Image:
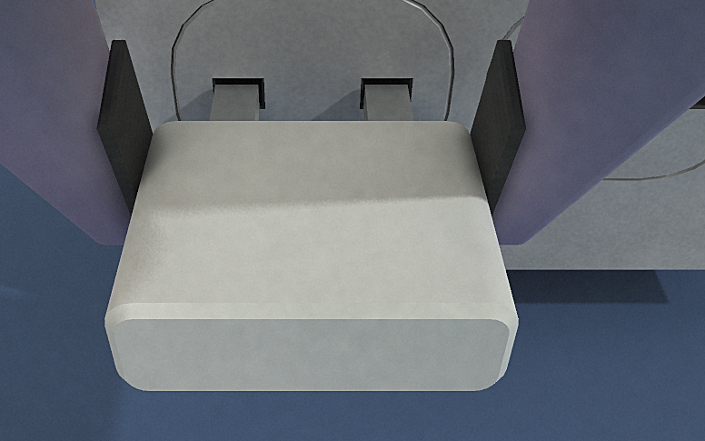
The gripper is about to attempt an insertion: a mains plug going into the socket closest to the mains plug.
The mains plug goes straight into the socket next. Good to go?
Yes. It's lined up and straight, so push it straight in.
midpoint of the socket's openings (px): [312, 93]
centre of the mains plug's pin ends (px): [311, 94]
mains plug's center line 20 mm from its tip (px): [311, 177]
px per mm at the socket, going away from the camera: 5.7
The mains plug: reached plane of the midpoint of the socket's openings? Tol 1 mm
yes
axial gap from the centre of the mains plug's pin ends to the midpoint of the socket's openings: 0.1 mm
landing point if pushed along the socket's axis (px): [311, 93]
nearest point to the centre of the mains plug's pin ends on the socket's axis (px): [312, 94]
